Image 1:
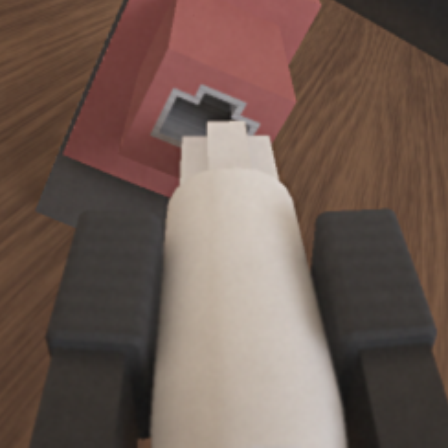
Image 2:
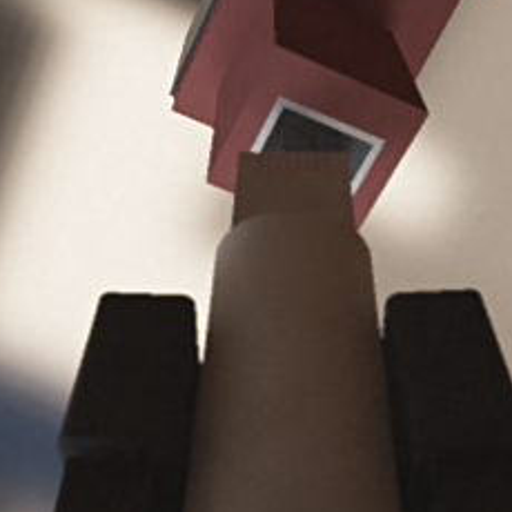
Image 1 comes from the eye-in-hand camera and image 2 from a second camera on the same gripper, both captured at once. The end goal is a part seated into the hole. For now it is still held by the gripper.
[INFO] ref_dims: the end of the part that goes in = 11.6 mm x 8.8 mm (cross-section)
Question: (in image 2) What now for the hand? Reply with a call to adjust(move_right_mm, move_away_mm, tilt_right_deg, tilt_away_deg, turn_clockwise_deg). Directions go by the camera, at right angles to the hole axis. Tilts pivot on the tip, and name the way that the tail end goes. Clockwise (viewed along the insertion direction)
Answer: adjust(2.9, 0.6, 2, -5, 25)

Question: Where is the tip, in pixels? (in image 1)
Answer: [225, 157]

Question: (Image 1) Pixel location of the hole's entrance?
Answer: [204, 129]

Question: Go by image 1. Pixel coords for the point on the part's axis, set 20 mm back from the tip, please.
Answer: [232, 241]

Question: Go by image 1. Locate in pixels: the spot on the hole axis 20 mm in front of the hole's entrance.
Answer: [201, 214]

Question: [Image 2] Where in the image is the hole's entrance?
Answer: [316, 149]

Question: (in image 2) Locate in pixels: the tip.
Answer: [292, 176]

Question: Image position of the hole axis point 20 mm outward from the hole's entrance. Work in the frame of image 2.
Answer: [328, 245]

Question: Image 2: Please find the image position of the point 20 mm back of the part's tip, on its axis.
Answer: [292, 303]

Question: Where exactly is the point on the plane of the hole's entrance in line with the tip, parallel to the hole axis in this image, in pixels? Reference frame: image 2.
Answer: [290, 147]

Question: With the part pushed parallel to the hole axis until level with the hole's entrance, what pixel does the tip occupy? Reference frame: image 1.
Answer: [225, 131]

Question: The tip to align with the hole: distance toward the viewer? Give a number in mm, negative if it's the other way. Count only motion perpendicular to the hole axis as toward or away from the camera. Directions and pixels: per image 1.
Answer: 0

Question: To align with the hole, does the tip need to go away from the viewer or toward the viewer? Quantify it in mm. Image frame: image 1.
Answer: 0 mm
